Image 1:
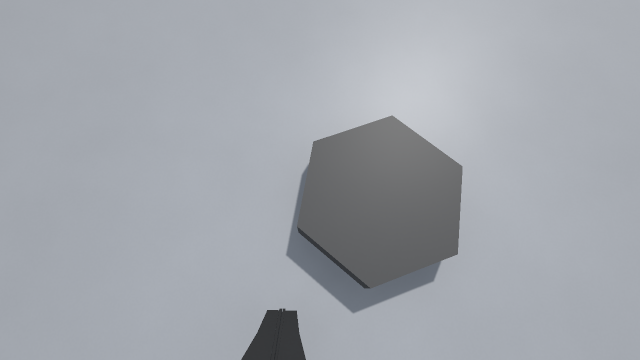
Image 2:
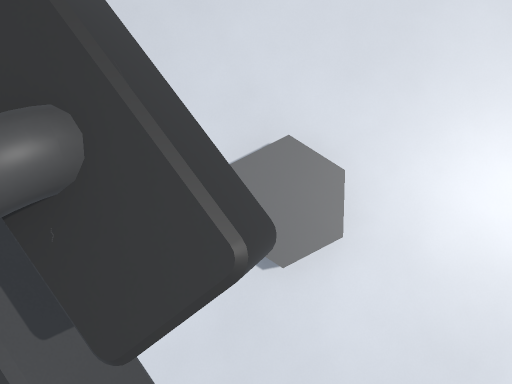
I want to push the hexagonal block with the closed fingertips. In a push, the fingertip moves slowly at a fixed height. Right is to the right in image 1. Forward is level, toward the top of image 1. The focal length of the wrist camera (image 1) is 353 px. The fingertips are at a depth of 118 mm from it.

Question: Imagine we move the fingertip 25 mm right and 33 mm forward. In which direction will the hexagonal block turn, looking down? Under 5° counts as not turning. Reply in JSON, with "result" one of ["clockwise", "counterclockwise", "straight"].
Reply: {"result": "straight"}

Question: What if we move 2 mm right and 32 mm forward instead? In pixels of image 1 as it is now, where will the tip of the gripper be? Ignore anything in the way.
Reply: (291, 230)

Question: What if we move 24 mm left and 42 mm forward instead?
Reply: (219, 204)
